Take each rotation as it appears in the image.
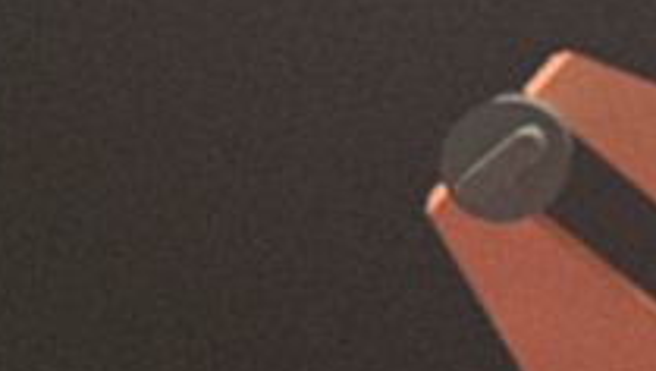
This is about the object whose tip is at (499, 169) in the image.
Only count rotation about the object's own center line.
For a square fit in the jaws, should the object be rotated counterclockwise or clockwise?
counterclockwise

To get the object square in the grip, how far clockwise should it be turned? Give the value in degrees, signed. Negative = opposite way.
-10
